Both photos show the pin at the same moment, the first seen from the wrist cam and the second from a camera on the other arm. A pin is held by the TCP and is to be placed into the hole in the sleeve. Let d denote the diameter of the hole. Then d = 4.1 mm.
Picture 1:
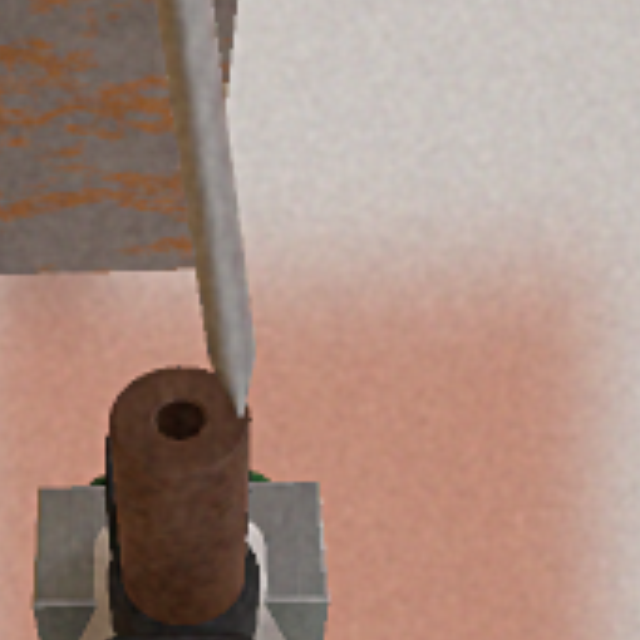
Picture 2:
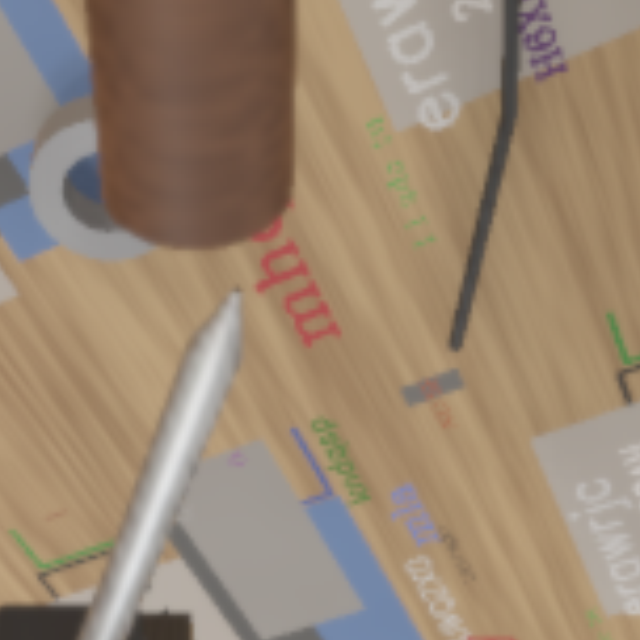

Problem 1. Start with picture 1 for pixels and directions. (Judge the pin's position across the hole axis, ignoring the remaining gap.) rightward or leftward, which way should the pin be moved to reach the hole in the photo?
leftward
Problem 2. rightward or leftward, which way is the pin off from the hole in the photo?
rightward
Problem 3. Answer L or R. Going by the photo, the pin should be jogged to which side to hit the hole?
L
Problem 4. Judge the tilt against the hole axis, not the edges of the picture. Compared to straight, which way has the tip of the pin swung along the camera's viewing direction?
Toward the camera
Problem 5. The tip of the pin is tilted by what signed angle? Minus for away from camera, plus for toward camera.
+17°
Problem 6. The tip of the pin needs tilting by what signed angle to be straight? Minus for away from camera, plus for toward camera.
-17°
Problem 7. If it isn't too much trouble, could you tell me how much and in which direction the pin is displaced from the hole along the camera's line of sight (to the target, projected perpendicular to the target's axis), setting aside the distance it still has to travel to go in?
2 mm toward the camera
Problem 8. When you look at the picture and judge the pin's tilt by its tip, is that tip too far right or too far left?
The tip is too far right.
